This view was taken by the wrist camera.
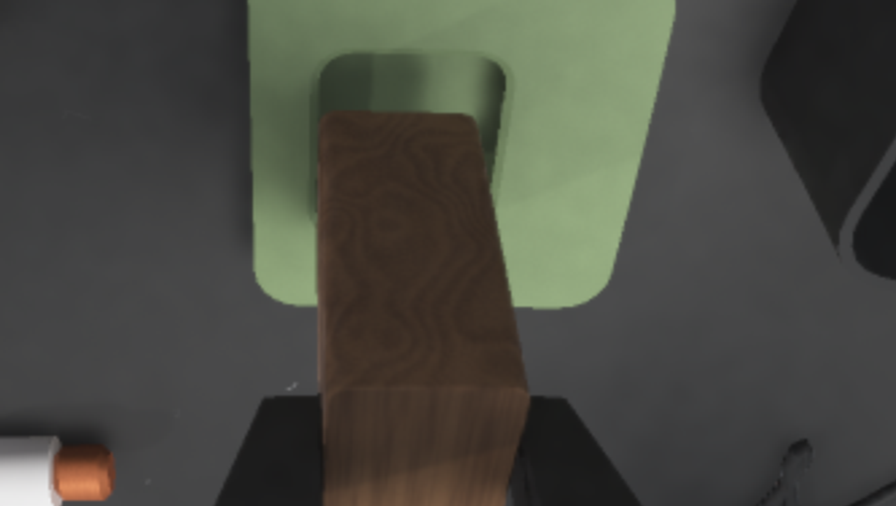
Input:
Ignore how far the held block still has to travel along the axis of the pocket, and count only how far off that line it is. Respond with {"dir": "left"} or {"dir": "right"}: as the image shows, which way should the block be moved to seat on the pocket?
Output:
{"dir": "right"}

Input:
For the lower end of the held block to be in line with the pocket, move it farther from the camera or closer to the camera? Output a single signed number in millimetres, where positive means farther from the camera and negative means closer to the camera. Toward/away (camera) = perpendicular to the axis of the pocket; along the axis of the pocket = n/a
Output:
-1.5

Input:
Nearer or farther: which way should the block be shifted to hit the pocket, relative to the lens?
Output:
Nearer

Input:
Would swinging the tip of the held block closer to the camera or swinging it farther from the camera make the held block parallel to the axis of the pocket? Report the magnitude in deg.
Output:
0°

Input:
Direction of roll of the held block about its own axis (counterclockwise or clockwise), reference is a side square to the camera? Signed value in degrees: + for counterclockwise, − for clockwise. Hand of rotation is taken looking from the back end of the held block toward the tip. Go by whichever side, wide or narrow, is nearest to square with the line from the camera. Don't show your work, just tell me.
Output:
-8

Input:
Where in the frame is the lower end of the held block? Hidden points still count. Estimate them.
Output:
(393, 190)

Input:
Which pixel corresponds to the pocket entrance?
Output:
(408, 150)

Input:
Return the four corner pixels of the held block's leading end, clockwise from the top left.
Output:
(321, 111), (476, 114), (456, 262), (318, 260)

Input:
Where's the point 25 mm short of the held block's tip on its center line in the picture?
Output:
(402, 286)

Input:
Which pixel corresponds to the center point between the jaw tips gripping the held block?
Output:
(413, 411)

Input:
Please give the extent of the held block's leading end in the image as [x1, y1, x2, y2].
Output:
[318, 111, 476, 262]

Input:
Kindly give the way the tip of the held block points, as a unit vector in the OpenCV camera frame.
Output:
[0.01, -0.76, 0.65]

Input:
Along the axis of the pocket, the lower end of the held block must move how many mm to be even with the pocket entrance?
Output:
9.2 mm

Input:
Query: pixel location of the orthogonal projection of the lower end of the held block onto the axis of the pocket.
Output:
(412, 181)

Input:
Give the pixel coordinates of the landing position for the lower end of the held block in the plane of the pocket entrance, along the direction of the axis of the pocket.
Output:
(389, 159)
